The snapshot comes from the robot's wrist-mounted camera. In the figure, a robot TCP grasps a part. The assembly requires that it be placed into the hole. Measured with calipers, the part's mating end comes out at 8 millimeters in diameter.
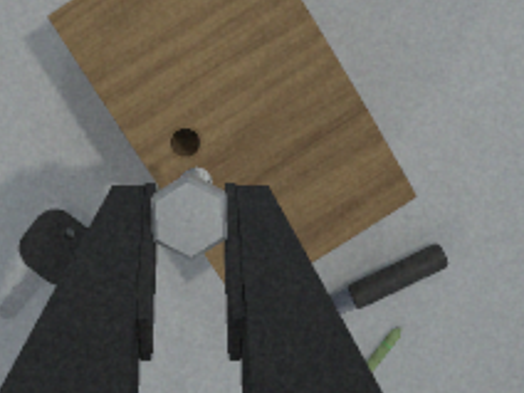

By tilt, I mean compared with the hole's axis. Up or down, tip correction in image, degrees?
Up 7°
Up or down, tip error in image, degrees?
Down 7°
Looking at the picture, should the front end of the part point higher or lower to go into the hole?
higher
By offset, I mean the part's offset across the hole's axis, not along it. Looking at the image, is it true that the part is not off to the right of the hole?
No
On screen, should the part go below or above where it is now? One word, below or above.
above
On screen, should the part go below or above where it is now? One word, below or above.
above
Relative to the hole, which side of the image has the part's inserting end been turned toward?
Right
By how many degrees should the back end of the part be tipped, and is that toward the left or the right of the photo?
2°, toward the right.
